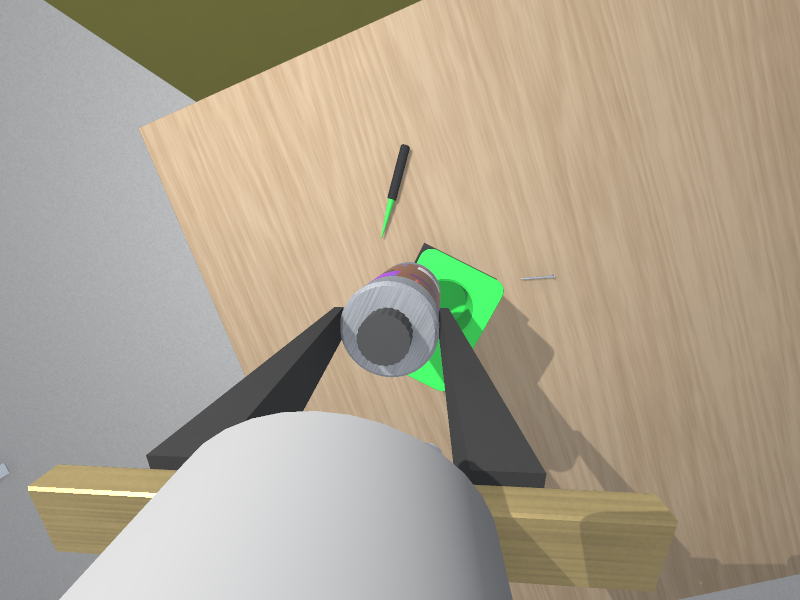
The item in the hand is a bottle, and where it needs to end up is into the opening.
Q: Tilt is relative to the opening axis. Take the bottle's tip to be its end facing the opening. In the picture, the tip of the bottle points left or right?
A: right

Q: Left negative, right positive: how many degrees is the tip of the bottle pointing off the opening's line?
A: 4°

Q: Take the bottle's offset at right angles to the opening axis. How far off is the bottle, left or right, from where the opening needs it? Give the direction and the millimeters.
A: 31.3 mm left

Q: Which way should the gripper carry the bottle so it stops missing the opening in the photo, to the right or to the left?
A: It should carry it to the right.

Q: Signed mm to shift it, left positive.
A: -31.3 mm

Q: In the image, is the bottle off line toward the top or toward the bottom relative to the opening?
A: Toward the top

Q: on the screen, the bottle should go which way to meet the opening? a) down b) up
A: a

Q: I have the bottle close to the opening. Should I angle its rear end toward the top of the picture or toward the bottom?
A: Top
